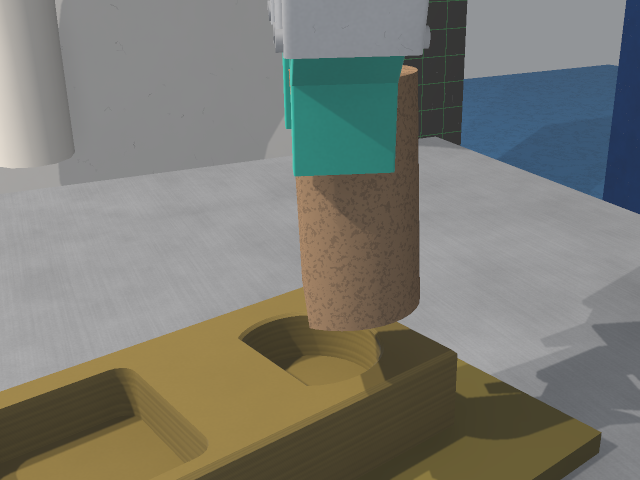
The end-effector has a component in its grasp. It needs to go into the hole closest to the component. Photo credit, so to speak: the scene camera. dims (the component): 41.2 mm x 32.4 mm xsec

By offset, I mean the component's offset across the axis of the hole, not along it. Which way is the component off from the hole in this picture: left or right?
right

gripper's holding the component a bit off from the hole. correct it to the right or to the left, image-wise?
to the left

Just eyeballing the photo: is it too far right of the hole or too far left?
It's too far right.

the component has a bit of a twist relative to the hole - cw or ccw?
cw

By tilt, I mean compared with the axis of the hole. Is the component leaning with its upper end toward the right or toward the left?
Its upper end is leaning toward the left.

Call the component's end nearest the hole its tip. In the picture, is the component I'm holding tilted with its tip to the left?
No

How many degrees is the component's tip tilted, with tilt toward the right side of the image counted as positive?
2°

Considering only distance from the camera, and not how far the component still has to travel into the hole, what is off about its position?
It is too close to the camera

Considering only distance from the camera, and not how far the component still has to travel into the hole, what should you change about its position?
Move it farther from the camera

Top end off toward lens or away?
away

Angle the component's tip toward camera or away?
away
